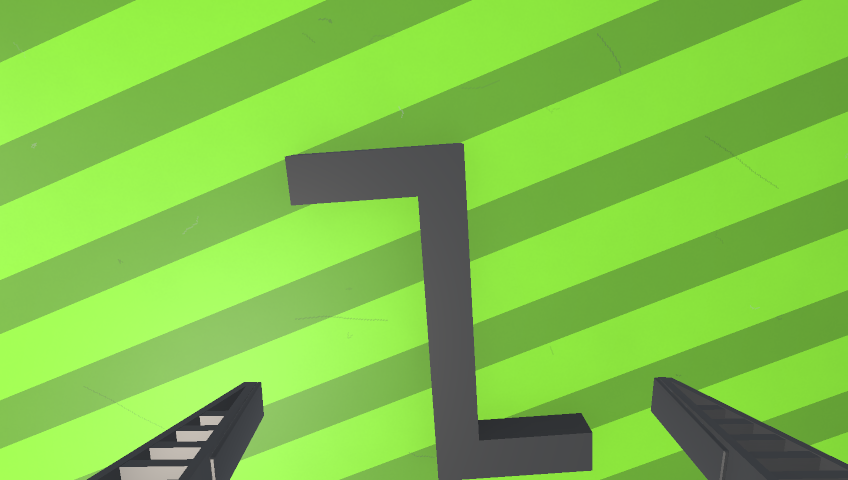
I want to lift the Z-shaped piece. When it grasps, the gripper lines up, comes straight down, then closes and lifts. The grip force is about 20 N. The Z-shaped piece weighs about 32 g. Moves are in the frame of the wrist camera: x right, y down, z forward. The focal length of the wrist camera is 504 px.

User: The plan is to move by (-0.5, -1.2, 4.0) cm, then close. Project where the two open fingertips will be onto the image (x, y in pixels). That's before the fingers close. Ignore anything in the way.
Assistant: (285, 326) and (582, 323)

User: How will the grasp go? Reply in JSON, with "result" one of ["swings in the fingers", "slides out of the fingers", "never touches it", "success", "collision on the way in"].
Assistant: {"result": "success"}

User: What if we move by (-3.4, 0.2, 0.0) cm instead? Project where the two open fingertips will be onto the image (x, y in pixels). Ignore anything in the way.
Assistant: (128, 405) and (518, 400)

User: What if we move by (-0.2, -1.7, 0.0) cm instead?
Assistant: (256, 330) and (645, 326)

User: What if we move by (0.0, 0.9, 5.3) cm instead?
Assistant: (310, 377) and (585, 374)

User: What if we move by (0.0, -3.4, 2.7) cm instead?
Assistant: (290, 260) and (612, 257)

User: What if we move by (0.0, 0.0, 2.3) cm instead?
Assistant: (287, 374) and (617, 370)

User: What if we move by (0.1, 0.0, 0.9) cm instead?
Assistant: (276, 388) and (640, 384)
